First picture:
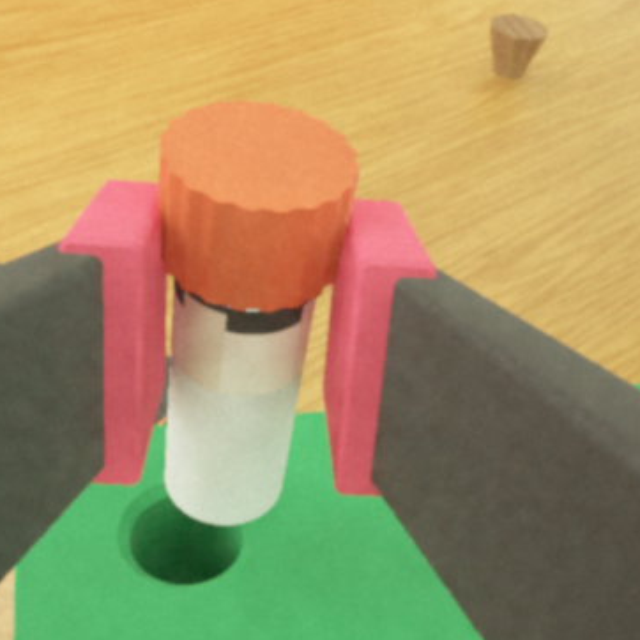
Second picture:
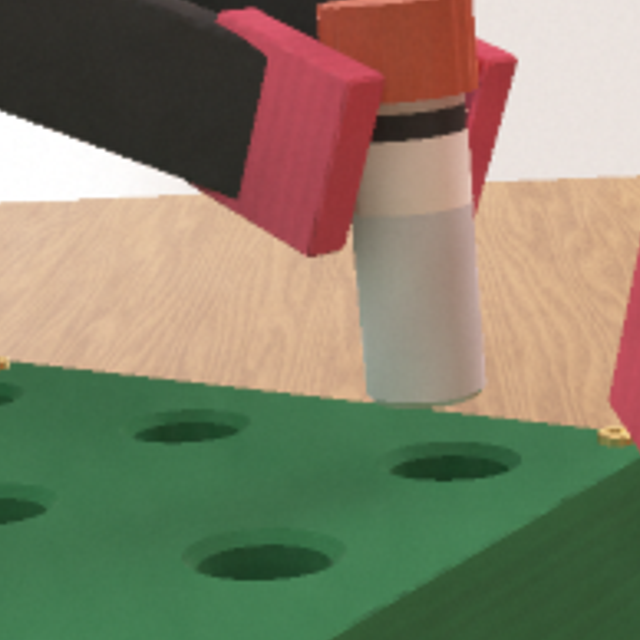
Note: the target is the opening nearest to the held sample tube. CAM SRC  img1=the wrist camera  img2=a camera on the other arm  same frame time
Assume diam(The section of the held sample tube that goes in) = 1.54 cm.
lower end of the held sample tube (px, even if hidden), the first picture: [223, 482]
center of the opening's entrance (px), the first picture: [186, 530]
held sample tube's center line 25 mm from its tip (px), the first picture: [239, 346]
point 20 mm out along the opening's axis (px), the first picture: [186, 433]
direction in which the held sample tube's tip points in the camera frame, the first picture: [-0.16, 0.69, 0.70]
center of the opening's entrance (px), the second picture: [448, 460]
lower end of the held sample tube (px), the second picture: [426, 394]
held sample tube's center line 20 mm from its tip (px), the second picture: [414, 242]
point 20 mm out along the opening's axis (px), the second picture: [444, 311]
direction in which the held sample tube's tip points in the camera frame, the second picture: [0.11, 0.97, 0.23]
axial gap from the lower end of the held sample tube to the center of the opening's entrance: 10 mm
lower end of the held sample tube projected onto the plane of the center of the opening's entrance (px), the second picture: [428, 469]
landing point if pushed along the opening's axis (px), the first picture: [221, 528]

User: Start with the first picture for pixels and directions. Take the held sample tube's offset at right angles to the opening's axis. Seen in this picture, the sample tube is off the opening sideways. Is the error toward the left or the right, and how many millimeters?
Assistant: Toward the right, 5 mm

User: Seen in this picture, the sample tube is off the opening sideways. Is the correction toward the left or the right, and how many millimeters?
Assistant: Toward the left, 5 mm

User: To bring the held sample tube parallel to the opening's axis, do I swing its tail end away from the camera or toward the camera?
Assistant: away

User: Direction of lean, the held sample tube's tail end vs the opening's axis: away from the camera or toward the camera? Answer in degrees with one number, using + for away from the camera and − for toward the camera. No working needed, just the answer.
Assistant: -1.7

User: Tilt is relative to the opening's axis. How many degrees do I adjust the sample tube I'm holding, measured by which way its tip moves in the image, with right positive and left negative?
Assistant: 2.5°

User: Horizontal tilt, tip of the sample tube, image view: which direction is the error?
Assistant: Left

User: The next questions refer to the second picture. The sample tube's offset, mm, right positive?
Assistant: -3 mm

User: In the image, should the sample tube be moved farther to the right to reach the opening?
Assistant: Yes
